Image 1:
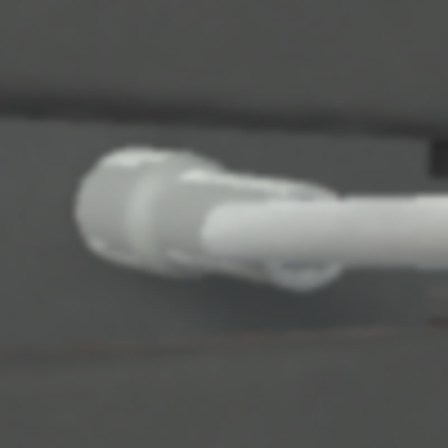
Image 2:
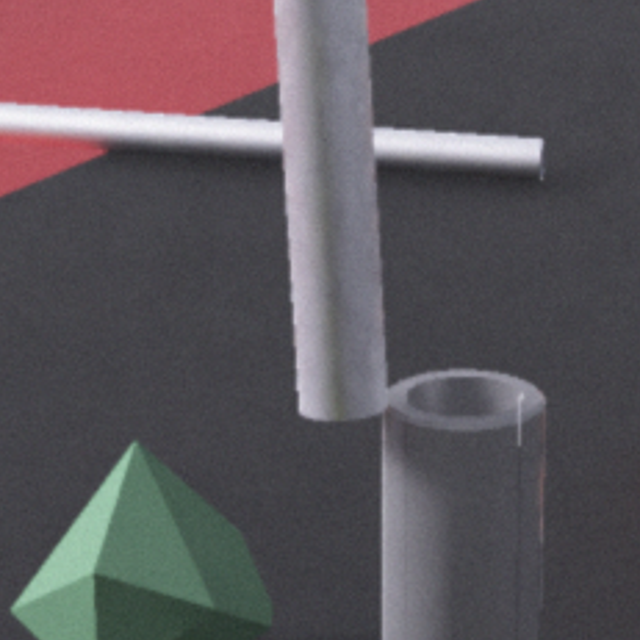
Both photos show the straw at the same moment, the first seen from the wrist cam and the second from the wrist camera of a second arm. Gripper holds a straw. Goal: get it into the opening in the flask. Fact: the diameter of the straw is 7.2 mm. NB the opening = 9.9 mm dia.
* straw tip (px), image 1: (230, 232)
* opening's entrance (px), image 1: (307, 237)
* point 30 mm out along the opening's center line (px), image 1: (437, 259)
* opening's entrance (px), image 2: (464, 396)
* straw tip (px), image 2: (344, 407)
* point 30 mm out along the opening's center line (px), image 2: (468, 52)
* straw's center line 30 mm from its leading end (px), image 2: (323, 50)
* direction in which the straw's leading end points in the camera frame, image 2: [0.01, 0.97, 0.24]
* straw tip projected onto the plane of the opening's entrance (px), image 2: (344, 412)
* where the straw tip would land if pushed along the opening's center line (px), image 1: (229, 232)

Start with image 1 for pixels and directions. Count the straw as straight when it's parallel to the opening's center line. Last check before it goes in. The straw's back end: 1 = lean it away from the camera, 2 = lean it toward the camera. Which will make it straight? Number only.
1

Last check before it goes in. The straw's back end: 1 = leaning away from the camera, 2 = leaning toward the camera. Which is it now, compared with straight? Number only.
2

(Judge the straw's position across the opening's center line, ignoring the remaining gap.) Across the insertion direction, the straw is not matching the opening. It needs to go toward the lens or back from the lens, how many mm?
Back from the lens, 10.6 mm.

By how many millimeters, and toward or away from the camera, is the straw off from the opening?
10.6 mm toward the camera.

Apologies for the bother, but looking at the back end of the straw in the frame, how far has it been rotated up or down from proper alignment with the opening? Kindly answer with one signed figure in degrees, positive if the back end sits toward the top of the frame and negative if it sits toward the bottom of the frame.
+5°

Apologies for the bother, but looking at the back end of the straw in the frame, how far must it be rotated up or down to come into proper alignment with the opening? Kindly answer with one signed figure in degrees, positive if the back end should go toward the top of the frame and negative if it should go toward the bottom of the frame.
-5°

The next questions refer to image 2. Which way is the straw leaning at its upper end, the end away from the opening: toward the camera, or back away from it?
Back away from it

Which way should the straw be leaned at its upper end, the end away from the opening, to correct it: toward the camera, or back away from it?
Toward the camera
